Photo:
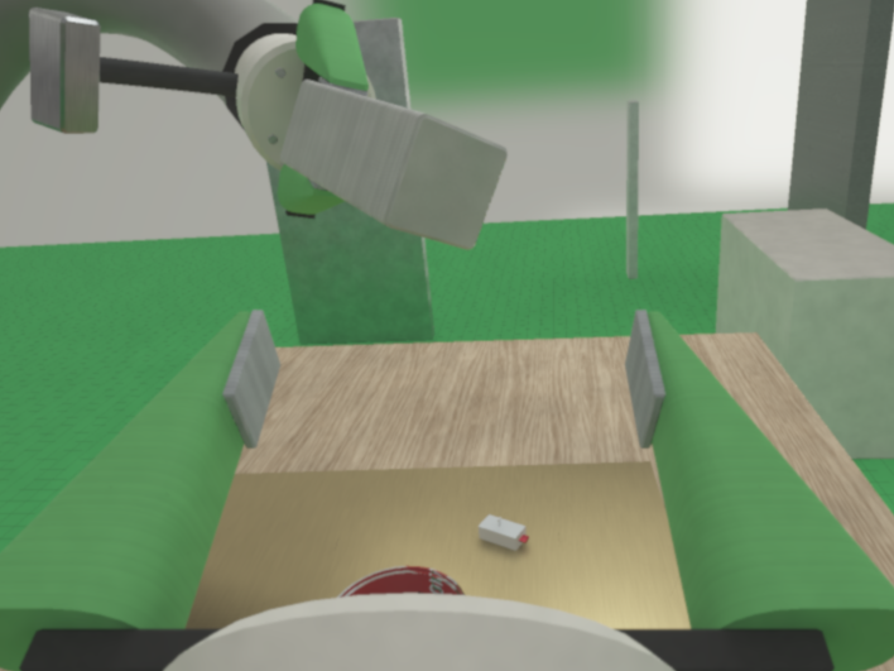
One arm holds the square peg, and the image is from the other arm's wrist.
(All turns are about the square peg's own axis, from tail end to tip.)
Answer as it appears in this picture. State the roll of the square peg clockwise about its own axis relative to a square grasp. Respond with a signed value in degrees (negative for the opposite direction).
+11
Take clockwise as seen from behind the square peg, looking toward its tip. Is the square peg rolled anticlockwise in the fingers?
yes
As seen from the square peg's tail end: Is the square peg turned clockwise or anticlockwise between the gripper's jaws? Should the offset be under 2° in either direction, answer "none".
anticlockwise
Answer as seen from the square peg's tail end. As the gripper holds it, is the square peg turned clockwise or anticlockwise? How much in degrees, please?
anticlockwise, 11°
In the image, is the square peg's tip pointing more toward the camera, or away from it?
toward
